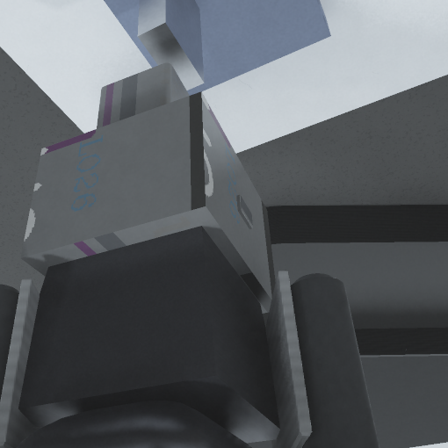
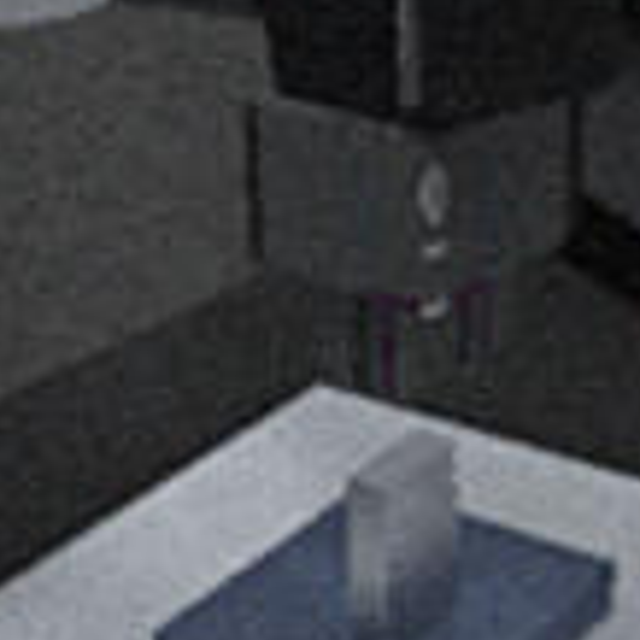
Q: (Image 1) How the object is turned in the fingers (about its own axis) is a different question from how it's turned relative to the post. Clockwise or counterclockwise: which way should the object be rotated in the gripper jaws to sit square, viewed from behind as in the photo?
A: Clockwise
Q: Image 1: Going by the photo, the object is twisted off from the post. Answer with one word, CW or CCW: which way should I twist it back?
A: CCW
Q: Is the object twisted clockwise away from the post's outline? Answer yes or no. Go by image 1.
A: Yes
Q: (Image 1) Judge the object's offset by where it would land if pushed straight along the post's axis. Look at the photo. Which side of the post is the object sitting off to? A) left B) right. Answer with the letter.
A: A
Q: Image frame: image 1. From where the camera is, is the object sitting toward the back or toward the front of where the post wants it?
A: back
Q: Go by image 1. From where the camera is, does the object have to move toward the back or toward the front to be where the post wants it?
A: front
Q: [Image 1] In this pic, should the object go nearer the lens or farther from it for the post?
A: Nearer
